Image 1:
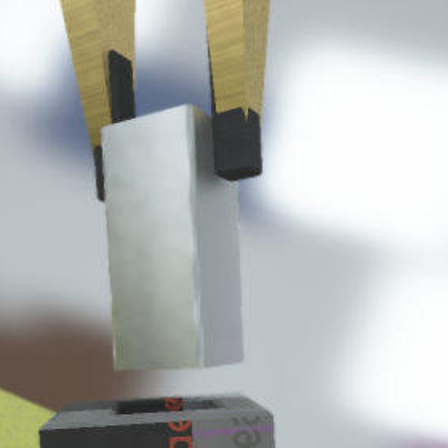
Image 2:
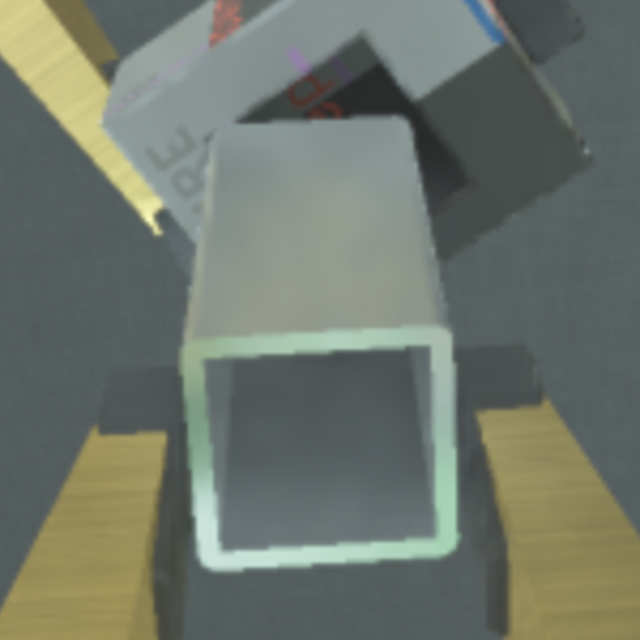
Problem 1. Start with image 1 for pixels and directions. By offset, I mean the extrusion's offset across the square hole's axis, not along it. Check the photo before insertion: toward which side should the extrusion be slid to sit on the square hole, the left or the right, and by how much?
The left, 3.4 mm
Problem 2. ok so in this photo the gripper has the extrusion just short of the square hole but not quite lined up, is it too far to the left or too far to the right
too far to the right
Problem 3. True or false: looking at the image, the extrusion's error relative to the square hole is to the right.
True
